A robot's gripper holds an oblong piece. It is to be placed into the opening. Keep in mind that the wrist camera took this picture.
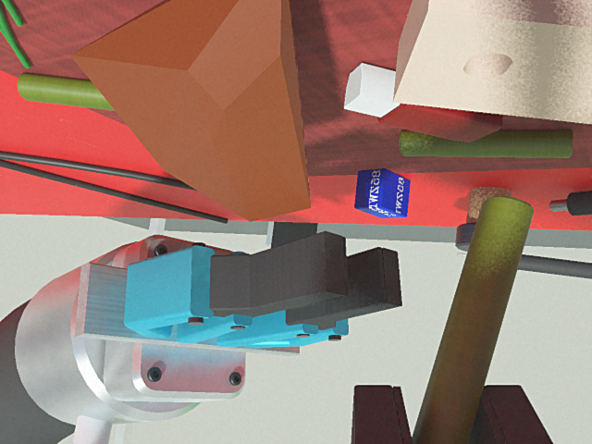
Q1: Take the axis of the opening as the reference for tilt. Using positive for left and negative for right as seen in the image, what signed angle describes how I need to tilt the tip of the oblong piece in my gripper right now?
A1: 12°
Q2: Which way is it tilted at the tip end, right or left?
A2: right
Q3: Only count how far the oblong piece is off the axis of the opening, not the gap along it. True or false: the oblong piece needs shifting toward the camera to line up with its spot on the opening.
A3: False
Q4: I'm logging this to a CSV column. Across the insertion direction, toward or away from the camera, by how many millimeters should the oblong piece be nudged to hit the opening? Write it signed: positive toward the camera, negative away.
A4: -5.6
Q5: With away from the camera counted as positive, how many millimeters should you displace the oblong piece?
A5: 5.6 mm
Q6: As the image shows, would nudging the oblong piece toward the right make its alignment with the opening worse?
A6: Yes
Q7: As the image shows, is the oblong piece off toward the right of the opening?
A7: Yes
